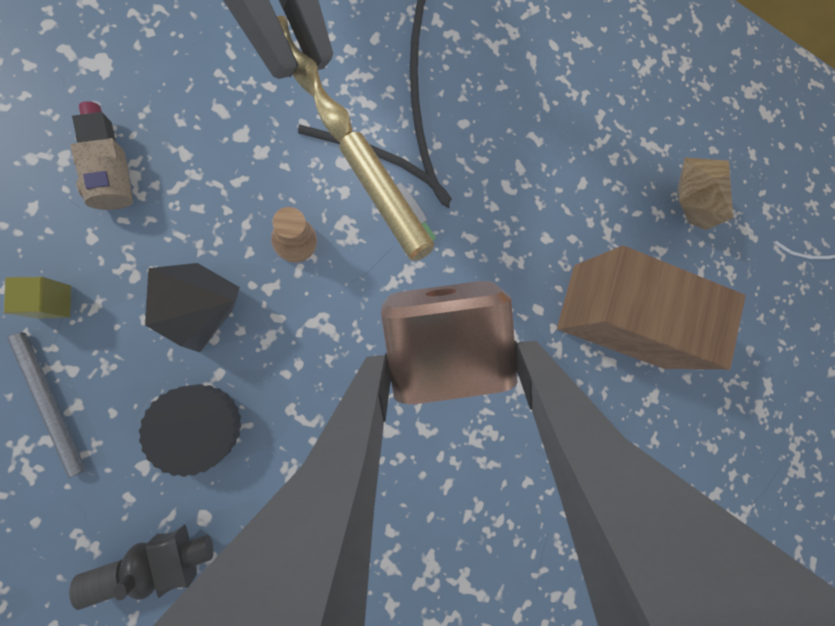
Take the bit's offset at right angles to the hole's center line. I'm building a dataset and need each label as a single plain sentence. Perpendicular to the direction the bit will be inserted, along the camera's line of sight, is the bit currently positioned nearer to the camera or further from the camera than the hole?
It is positioned further from the camera.
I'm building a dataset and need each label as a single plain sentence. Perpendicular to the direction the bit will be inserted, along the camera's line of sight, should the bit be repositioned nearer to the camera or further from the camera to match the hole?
It should be repositioned nearer to the camera.
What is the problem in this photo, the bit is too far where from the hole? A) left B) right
A
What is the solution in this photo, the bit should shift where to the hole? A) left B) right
B
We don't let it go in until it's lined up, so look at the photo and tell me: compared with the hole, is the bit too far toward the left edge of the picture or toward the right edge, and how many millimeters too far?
Toward the left edge, 4.0 mm
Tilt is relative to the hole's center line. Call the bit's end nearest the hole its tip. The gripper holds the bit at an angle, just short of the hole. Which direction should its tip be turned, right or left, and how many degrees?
Left, 25 degrees
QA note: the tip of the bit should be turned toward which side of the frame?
Left
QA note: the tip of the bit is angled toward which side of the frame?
Right
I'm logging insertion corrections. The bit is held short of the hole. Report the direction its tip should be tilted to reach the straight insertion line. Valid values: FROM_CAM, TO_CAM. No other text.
FROM_CAM
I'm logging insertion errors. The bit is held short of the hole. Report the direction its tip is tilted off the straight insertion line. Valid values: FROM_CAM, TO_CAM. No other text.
TO_CAM
